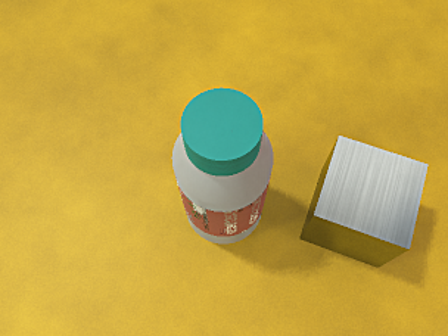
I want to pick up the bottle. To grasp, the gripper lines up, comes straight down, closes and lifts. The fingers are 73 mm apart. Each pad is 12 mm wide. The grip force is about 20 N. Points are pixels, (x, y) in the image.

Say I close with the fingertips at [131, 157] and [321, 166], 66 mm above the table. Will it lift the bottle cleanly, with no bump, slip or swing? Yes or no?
Yes
